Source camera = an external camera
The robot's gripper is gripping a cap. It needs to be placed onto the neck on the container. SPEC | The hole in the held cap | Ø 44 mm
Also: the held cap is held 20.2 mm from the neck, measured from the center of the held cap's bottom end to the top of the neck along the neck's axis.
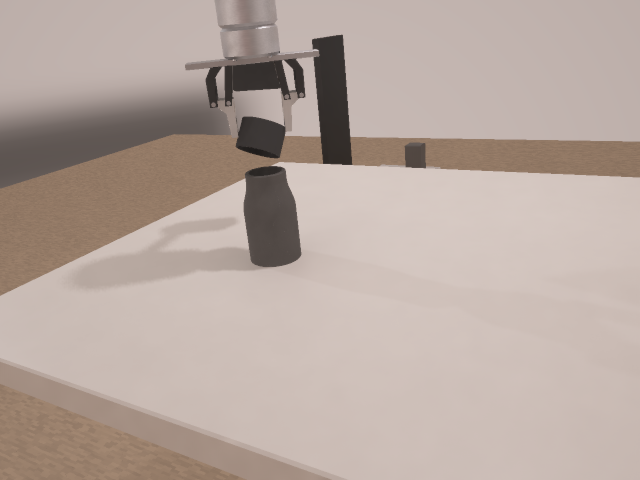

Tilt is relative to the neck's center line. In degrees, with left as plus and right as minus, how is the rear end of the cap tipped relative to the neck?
-21°

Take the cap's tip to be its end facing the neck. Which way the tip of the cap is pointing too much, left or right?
It points too much to the left.

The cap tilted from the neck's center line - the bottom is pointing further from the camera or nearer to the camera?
nearer

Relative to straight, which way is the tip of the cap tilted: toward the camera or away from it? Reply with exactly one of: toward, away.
toward

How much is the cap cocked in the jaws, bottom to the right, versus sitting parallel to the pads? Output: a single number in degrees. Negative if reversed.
-20

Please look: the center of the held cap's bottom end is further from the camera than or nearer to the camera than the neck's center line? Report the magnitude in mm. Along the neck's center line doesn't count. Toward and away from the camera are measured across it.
Hard to tell from this view: probably between 0.0 mm and 18.0 mm further. I'd look again from closer, or from another side.

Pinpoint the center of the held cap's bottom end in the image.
(257, 152)

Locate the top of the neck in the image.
(265, 171)

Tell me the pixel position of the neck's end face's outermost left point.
(245, 173)

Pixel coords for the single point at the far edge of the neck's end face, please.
(264, 166)

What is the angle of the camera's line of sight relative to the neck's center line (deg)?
76°

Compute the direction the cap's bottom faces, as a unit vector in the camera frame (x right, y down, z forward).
[-0.23, 0.97, -0.03]

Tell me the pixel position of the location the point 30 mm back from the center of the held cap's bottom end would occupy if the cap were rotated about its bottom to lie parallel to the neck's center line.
(253, 123)

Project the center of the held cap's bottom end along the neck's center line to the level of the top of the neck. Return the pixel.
(260, 170)

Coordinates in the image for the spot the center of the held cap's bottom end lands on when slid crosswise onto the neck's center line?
(262, 152)
